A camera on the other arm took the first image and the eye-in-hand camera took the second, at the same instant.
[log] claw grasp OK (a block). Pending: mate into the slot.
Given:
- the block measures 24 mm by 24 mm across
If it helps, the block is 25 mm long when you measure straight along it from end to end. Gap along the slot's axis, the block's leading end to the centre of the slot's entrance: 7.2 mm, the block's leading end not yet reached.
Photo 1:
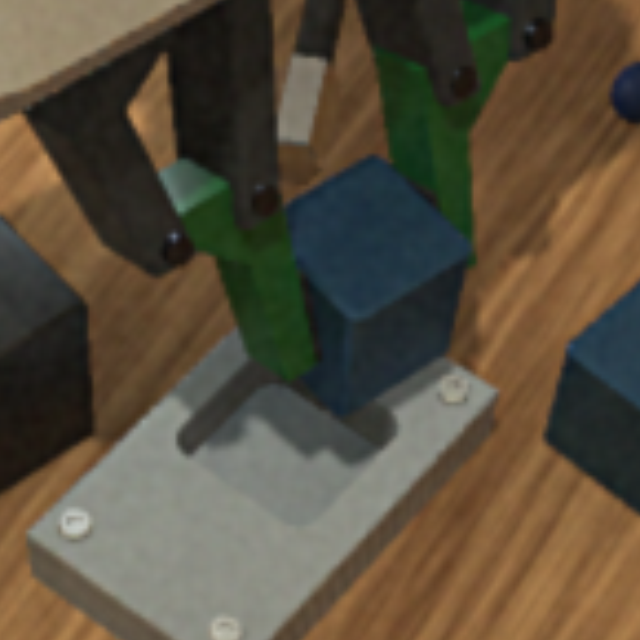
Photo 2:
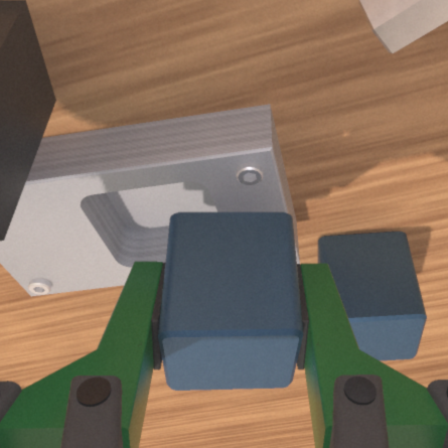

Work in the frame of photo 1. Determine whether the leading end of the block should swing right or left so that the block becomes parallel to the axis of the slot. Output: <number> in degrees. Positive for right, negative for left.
1.1
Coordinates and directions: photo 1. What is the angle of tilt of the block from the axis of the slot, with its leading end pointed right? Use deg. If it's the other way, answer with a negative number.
-1.1
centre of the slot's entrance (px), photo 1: (287, 432)
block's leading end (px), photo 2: (231, 244)
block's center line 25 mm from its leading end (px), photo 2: (230, 363)
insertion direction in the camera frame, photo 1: [-0.01, 0.45, 0.89]
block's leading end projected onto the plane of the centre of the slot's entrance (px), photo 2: (231, 216)
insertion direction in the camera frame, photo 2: [-0.03, -0.71, 0.71]
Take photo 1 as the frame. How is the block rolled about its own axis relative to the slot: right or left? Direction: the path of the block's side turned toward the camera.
left
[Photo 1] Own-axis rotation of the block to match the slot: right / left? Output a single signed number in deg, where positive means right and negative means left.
13.2
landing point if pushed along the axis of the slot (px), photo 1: (346, 365)
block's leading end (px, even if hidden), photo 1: (350, 338)
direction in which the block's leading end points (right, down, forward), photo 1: [-0.03, 0.45, 0.89]
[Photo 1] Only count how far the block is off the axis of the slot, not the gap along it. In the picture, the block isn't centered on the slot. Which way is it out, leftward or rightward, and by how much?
Rightward, 8.4 mm
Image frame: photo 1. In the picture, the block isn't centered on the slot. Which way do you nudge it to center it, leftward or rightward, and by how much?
Leftward, 8.4 mm
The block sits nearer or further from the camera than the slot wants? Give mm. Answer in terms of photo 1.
Further, 14.3 mm.
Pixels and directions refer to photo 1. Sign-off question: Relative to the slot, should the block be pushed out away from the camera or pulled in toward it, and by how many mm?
In toward the camera, 14.3 mm
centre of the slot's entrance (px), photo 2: (159, 228)
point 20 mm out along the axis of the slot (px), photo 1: (294, 355)
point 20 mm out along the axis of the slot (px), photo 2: (148, 311)
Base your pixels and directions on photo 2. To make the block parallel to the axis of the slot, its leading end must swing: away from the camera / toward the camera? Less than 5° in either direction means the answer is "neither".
neither
